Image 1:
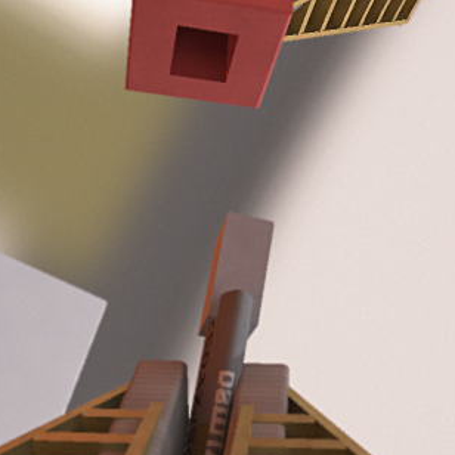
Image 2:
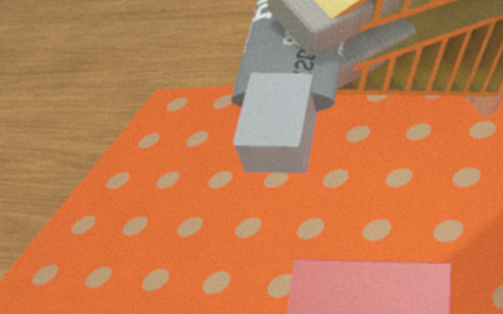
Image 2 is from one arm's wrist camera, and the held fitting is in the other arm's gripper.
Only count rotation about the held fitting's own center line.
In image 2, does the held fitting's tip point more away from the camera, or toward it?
Toward
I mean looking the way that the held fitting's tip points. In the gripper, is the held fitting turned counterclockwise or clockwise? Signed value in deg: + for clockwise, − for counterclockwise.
14
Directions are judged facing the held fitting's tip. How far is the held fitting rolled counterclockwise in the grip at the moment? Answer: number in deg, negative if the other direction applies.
14
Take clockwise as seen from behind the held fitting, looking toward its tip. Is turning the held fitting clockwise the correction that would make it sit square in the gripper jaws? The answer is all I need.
No
